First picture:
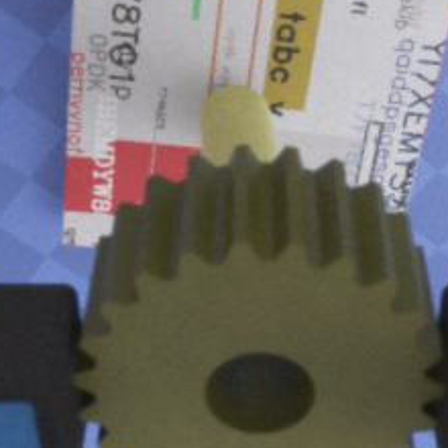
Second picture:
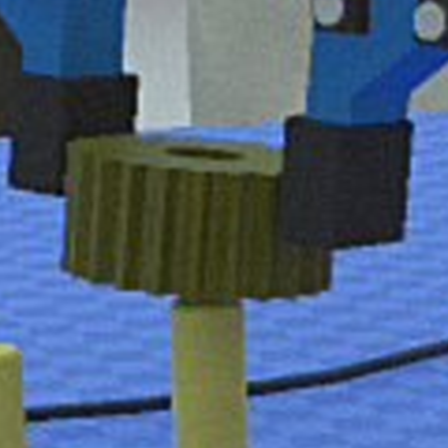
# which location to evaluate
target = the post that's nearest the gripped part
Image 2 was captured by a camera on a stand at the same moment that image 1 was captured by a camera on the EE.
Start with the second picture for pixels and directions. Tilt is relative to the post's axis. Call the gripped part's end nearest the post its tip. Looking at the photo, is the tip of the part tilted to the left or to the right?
To the left.
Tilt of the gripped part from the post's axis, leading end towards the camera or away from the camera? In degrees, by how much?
Towards, 1°
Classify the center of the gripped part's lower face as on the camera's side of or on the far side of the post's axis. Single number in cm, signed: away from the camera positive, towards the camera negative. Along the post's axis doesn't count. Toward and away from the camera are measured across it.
-0.1
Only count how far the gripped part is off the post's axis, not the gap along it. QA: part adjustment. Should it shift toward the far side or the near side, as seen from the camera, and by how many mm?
Far side, 1 mm
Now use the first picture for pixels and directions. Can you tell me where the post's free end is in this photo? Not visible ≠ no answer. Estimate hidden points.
(255, 287)
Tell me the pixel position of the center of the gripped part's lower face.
(259, 290)
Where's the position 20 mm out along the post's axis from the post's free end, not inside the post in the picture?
(269, 401)
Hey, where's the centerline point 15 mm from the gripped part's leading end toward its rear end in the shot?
(259, 387)
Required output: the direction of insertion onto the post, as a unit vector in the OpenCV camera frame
[-0.07, -0.61, 0.79]
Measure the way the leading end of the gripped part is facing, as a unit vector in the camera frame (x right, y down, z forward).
[0.00, -0.67, 0.74]
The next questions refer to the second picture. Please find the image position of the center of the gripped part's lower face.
(195, 276)
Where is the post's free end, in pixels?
(206, 300)
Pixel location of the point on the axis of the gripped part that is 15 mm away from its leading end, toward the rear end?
(203, 161)
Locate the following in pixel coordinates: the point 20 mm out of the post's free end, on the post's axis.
(201, 147)
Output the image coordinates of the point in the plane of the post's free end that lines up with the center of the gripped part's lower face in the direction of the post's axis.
(196, 302)
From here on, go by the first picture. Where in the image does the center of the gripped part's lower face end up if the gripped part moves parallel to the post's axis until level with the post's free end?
(257, 273)
